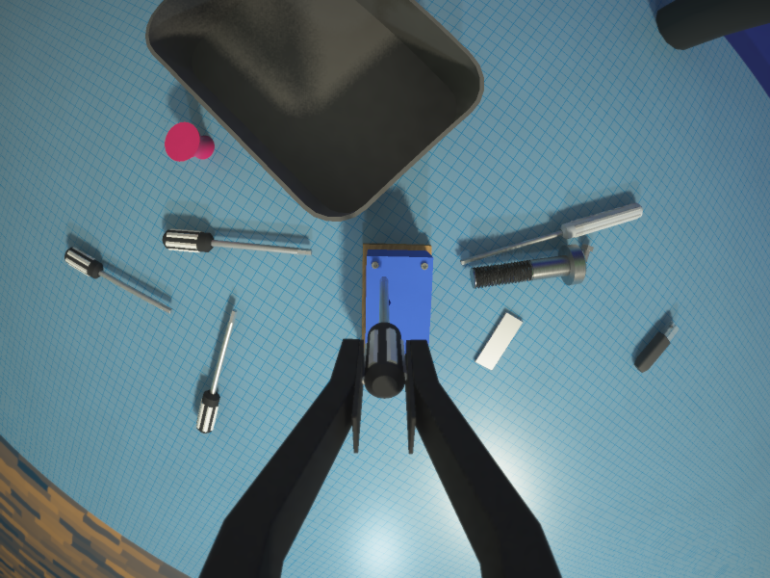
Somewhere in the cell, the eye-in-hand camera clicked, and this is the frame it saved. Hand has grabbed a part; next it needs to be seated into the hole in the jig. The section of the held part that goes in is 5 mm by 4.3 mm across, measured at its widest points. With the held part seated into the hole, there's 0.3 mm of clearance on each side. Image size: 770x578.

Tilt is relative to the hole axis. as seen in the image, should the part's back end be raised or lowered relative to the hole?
it should be raised.
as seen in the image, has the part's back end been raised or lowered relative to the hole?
it's been lowered.
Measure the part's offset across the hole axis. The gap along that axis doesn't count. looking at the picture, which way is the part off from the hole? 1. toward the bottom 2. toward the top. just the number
2
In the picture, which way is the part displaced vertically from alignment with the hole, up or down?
Up
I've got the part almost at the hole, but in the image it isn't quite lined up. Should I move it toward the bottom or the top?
bottom
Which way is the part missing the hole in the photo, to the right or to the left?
It's missing it to the left.
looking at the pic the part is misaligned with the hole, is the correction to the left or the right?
to the right
